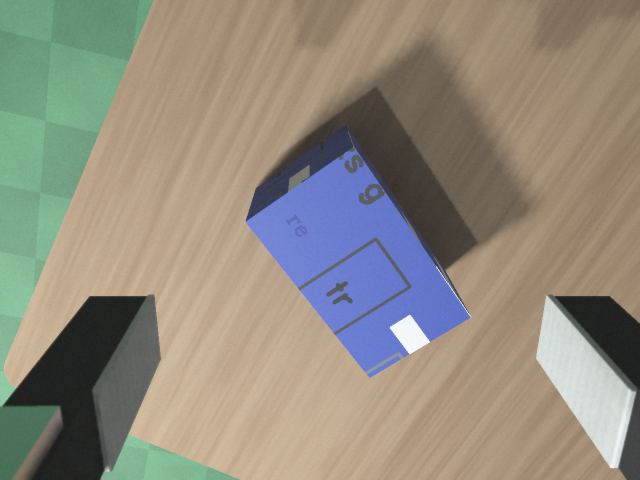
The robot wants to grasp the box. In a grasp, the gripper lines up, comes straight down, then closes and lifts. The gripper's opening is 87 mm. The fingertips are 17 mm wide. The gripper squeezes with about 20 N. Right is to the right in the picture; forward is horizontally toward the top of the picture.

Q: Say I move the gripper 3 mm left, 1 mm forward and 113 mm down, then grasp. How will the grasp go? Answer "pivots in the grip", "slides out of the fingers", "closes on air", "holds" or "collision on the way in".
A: closes on air

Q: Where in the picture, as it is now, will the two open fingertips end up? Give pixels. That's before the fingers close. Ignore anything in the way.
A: (217, 187) and (430, 188)

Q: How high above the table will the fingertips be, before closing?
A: 56 mm

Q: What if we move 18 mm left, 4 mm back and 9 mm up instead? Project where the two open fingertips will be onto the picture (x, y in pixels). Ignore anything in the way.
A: (62, 367) and (469, 366)

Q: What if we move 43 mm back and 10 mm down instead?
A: (183, 447) and (505, 445)

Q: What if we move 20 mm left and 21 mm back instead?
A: (80, 404) and (445, 402)

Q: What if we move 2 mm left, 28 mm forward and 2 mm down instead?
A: (139, 203) and (546, 204)

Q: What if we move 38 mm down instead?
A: (190, 261) and (490, 261)

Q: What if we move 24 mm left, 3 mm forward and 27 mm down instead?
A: (92, 269) and (418, 269)
